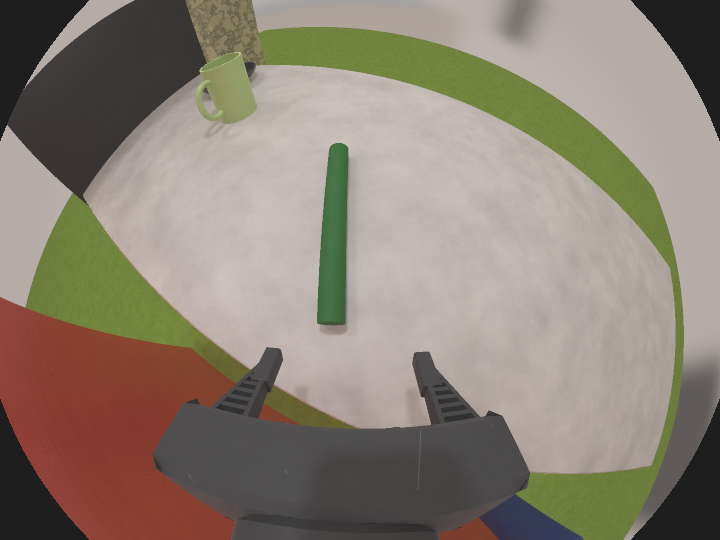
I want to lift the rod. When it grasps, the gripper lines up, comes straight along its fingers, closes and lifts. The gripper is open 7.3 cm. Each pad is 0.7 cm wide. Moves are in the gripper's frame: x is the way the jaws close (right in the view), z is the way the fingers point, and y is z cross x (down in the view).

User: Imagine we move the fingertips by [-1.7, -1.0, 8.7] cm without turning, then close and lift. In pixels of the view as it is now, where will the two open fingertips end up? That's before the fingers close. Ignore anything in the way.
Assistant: [290, 279] and [374, 281]

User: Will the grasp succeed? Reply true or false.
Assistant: true
